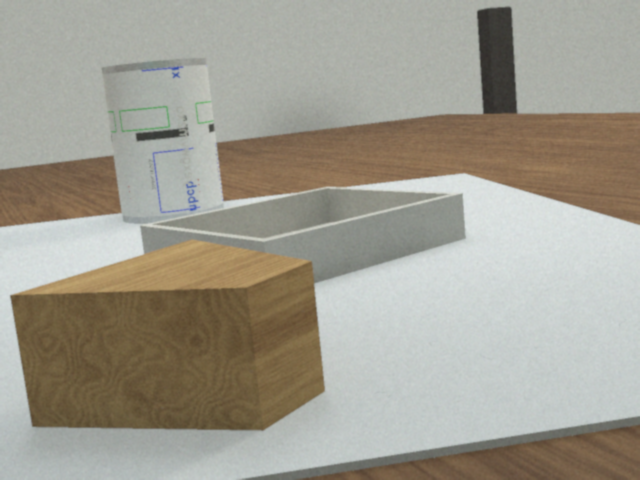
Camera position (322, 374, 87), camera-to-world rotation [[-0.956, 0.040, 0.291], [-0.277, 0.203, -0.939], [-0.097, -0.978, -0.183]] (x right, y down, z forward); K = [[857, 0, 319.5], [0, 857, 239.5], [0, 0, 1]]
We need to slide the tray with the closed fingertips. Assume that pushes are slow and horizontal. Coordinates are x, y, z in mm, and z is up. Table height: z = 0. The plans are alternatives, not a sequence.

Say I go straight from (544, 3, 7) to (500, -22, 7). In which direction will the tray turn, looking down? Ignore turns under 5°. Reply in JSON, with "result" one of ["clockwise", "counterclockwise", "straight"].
{"result": "clockwise"}

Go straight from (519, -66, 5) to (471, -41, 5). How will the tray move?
It slides along with almost no turn.

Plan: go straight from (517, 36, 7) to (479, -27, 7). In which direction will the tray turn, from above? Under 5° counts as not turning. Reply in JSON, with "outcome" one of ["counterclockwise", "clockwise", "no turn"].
{"outcome": "clockwise"}

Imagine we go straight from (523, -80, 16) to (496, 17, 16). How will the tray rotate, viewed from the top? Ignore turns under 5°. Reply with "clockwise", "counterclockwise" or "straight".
counterclockwise

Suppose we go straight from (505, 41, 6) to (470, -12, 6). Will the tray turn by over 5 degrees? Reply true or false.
false

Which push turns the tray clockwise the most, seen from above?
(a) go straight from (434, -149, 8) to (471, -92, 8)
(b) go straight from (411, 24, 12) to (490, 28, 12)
(b)

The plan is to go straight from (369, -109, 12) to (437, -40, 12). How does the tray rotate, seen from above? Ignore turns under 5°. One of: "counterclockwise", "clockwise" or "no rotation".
clockwise

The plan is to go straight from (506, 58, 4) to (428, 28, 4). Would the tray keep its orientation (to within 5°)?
No

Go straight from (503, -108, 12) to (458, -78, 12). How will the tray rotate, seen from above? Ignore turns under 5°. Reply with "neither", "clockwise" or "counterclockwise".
clockwise
